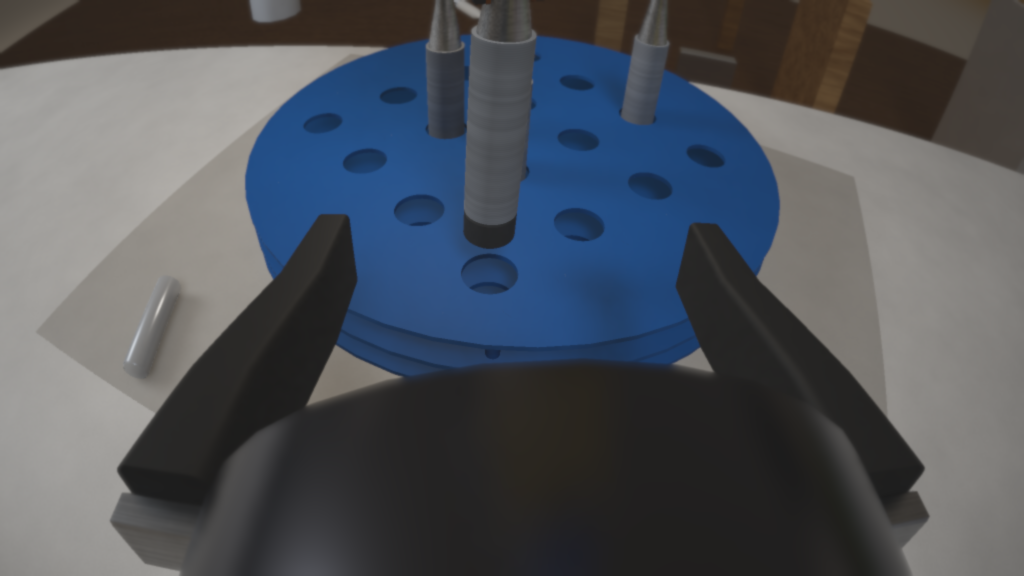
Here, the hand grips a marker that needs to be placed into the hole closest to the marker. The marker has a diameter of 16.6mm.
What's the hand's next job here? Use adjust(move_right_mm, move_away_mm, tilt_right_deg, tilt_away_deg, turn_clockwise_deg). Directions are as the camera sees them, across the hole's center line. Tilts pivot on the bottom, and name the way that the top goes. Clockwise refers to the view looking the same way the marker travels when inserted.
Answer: adjust(0.7, -1.7, -2, -1, 0)
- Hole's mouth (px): x=489, y=273
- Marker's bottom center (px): x=488, y=233
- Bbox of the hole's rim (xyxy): [461, 253, 518, 294]
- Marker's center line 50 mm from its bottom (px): x=499, y=93
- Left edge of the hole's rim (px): x=461, y=272
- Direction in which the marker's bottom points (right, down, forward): [-0.08, 0.69, 0.72]
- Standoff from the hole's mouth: 16 mm
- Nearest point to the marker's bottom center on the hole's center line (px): x=490, y=237
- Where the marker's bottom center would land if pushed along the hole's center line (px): x=487, y=269
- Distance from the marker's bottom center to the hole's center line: 2 mm
